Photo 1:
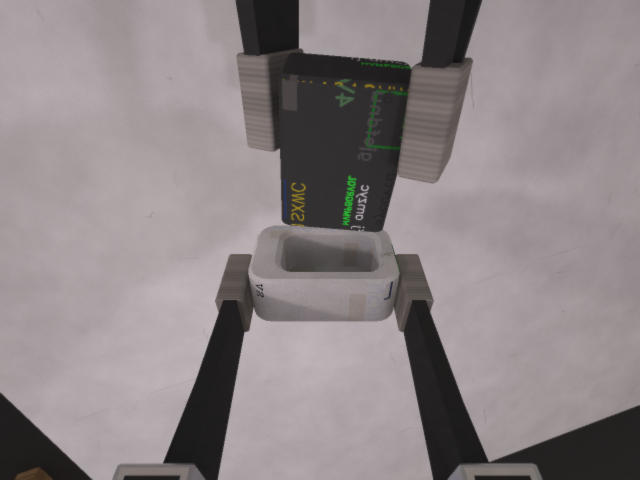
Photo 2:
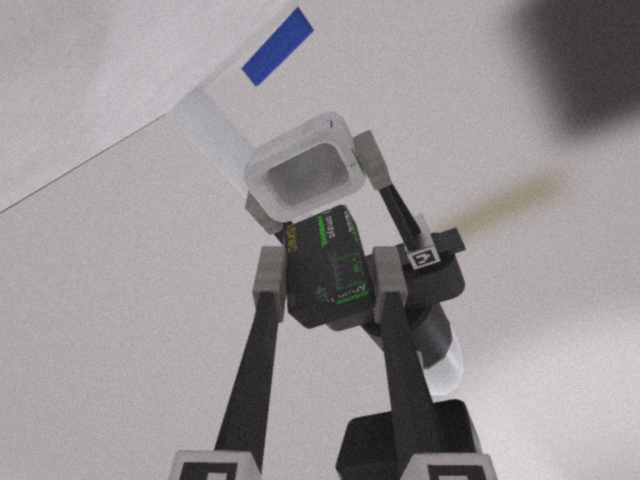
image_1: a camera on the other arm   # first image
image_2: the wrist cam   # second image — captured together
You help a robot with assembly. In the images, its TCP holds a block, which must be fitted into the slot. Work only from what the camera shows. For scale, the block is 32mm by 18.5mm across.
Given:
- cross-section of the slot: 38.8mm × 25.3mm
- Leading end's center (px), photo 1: (332, 211)
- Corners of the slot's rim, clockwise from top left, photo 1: (284, 231), (373, 231), (382, 268), (278, 268)
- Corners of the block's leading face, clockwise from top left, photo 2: (283, 228), (342, 203), (355, 226), (299, 248)
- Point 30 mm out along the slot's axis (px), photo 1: (331, 180)

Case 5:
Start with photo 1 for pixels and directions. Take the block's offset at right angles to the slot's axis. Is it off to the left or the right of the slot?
right

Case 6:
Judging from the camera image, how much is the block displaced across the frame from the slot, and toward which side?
1 mm toward the right
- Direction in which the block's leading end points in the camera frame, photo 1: [-0.06, 0.71, 0.70]

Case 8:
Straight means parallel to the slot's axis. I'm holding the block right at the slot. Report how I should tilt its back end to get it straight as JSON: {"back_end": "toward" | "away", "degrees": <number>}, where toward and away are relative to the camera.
{"back_end": "away", "degrees": 9}

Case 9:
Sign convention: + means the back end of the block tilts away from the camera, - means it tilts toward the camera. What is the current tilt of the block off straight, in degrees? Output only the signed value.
-9
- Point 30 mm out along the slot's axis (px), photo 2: (305, 214)
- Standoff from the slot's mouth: 25 mm

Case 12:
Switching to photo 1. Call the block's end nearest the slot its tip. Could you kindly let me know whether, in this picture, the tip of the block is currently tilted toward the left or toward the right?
The tip is tilted toward the left.

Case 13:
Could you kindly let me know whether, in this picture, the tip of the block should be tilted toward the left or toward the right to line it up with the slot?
The tip should be tilted toward the right.
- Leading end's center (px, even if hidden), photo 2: (319, 227)
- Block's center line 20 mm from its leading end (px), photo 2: (325, 260)

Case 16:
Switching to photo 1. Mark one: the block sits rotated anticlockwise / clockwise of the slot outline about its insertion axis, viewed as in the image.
clockwise

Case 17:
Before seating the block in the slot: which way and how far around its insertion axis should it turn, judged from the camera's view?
counterclockwise 3°
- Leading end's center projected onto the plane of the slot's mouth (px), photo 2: (320, 197)
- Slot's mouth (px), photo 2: (307, 178)

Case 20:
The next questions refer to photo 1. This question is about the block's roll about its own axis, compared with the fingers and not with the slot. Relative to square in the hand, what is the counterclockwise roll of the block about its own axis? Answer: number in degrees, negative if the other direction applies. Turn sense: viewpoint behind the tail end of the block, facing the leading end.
24

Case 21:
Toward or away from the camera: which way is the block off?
Toward the camera

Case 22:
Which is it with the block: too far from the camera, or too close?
Too close to the camera, 13 mm.
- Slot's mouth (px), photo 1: (329, 248)
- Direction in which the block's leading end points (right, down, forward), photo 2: [-0.12, -0.73, 0.67]
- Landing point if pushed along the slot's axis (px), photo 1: (331, 269)

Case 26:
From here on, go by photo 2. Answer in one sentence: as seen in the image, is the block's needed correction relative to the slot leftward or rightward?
Its needed correction is leftward.

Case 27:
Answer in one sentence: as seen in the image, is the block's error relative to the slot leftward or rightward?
Its error is rightward.

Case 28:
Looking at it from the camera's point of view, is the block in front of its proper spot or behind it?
behind
